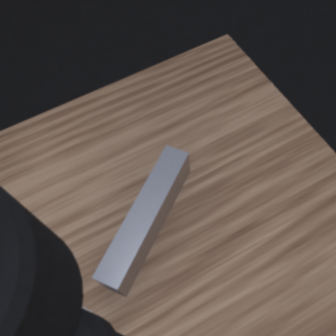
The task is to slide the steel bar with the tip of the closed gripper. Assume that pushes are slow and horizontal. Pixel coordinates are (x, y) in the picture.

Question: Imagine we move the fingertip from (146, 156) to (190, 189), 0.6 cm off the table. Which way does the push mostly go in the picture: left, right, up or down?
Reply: right

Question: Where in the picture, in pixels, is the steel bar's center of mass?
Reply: (147, 217)

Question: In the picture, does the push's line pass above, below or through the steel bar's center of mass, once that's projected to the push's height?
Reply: Above it

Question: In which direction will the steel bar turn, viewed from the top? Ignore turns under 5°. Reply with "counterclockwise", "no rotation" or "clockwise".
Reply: clockwise
